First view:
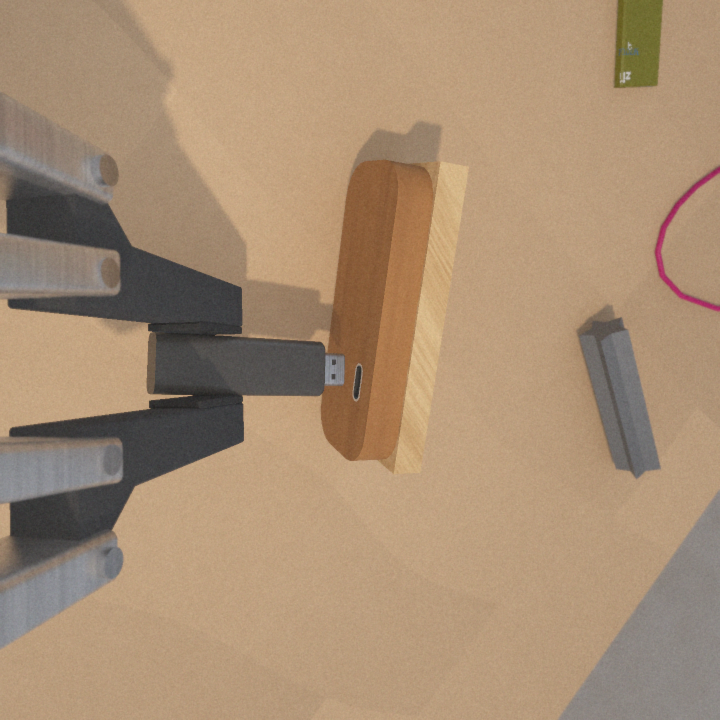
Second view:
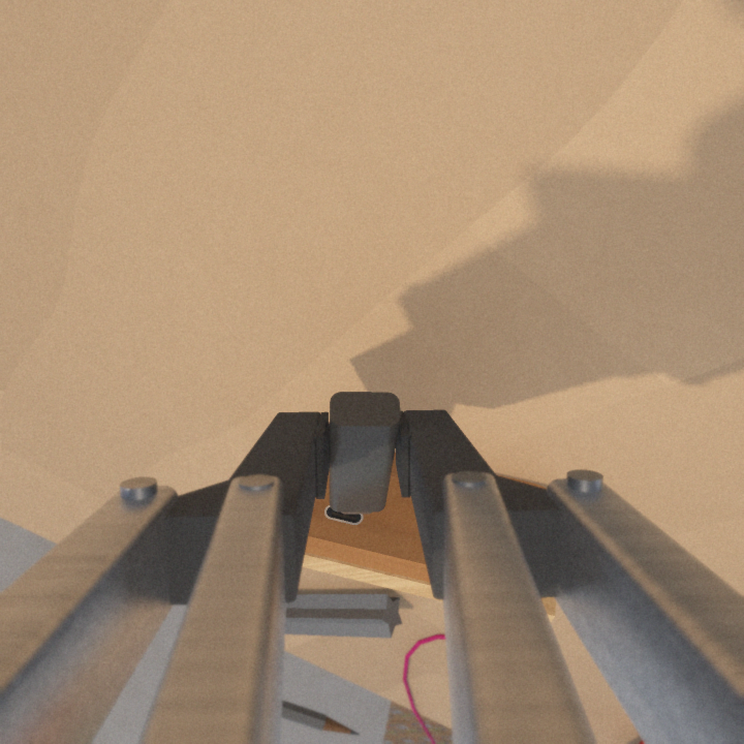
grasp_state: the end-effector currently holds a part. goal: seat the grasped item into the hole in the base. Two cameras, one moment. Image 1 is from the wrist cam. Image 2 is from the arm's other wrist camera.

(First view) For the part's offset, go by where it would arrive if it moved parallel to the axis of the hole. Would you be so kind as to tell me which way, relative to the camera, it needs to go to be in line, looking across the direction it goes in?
Away from the camera
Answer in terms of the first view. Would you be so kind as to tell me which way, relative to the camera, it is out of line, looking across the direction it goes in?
Toward the camera
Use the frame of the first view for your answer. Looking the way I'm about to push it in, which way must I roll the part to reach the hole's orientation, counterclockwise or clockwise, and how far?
Clockwise, 14.7°.
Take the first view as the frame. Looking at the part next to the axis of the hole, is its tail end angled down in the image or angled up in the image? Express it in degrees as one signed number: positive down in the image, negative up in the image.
-0.6
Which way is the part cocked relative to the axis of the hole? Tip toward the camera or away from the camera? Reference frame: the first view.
away
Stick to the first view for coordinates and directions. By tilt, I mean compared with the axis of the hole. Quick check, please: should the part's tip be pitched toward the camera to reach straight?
Yes
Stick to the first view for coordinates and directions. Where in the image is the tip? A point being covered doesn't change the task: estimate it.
[342, 369]
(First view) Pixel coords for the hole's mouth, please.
[357, 382]
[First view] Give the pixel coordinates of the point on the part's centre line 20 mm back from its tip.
[269, 367]
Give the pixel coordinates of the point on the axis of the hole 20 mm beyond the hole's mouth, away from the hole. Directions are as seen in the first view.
[284, 381]
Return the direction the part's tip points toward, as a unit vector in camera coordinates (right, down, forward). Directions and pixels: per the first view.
[0.86, 0.04, 0.52]
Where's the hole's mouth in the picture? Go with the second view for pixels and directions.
[343, 514]
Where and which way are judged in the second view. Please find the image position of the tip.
[356, 509]
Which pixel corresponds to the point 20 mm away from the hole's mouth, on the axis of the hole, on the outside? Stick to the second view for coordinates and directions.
[344, 473]
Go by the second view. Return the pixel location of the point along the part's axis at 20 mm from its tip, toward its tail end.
[359, 473]
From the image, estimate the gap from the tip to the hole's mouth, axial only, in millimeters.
5
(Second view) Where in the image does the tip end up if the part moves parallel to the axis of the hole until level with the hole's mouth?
[356, 519]
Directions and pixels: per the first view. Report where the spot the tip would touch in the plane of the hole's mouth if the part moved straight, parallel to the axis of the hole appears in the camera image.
[360, 370]
